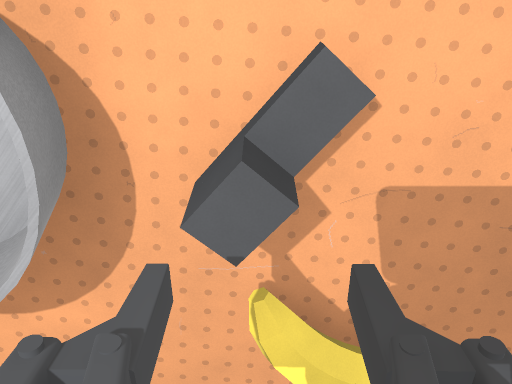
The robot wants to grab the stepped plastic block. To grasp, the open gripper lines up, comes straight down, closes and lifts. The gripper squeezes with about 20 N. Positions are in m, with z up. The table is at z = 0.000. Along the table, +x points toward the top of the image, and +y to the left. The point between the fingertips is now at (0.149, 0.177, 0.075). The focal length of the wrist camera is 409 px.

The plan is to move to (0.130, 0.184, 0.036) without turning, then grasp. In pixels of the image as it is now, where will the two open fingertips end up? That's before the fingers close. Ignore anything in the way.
(178, 256) and (305, 256)

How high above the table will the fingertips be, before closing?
0.036 m

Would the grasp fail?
Yes.

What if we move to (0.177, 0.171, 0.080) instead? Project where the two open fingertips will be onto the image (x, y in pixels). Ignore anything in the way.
(182, 200) and (395, 200)

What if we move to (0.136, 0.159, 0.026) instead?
(245, 228) and (367, 228)
